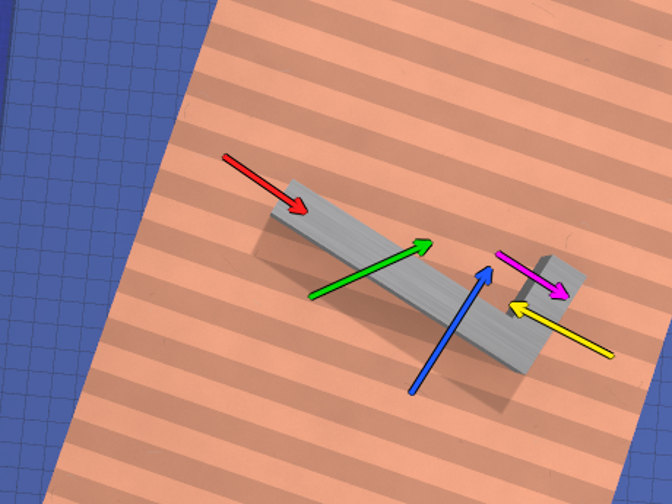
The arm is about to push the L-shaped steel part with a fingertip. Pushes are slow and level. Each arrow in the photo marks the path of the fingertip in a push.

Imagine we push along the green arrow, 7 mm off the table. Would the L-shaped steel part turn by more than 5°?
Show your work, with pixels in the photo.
The push goes from (311, 296) to (429, 243).
In the photo, it goes mostly right.
The center of mass is at (433, 281).
The push's line passes above the center of mass.
Pushing right, above the center of mass, turns it clockwise.
Answer: Yes.
